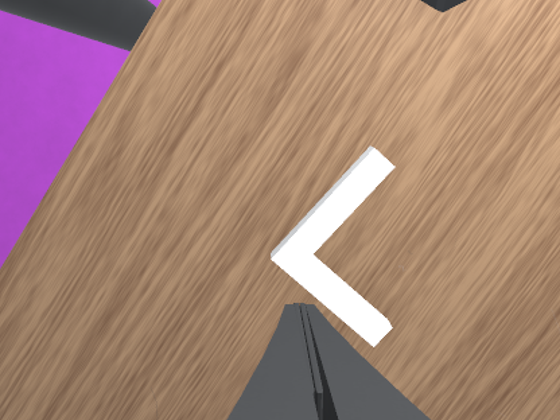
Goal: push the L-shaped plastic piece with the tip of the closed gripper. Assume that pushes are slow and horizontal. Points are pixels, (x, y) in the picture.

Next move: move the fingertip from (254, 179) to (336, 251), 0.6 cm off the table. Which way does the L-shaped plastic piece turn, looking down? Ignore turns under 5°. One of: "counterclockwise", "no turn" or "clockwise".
no turn
